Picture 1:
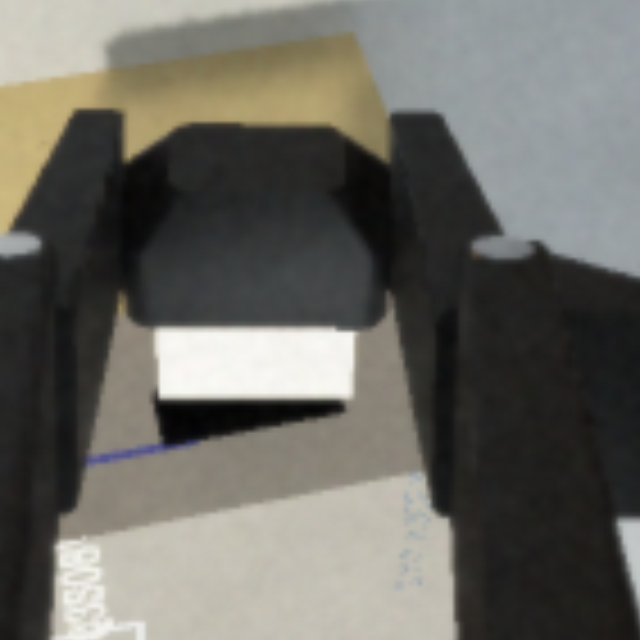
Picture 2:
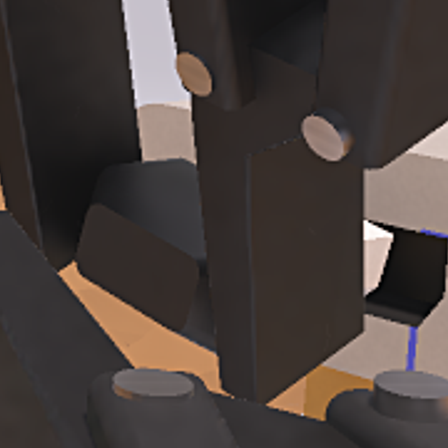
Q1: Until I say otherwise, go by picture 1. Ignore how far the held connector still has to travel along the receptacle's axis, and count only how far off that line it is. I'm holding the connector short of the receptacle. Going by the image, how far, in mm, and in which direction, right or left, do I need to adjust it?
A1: 1.2 mm, left
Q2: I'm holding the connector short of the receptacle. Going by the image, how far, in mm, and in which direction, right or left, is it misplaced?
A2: 1.2 mm, right
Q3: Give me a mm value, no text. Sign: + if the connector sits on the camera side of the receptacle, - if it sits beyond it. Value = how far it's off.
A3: 4.1
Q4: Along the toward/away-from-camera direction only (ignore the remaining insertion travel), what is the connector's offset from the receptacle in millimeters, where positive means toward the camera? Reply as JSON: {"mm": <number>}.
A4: {"mm": 4.1}
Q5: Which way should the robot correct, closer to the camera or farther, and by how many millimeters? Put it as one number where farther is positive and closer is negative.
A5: +4.1 mm
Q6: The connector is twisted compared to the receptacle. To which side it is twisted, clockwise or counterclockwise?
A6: Clockwise
